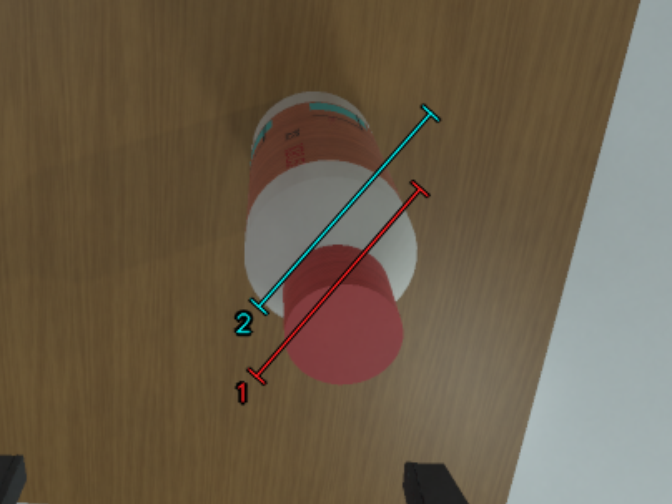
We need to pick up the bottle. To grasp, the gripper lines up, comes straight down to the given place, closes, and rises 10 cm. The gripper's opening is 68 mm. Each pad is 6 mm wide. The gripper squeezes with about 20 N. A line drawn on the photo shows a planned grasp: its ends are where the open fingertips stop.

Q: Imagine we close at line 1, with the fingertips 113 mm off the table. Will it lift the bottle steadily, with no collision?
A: Yes.
